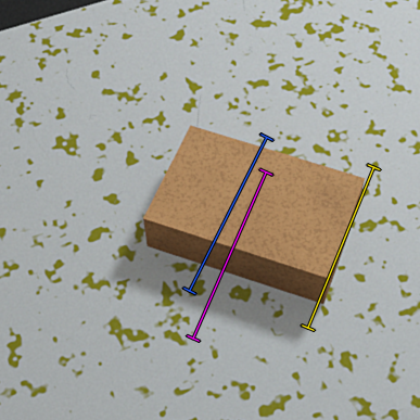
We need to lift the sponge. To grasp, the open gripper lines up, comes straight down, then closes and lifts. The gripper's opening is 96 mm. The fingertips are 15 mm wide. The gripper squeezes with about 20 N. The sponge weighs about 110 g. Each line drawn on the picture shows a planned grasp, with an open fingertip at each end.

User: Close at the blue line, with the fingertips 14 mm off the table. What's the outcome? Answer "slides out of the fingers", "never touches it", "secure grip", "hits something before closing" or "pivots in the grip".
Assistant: secure grip
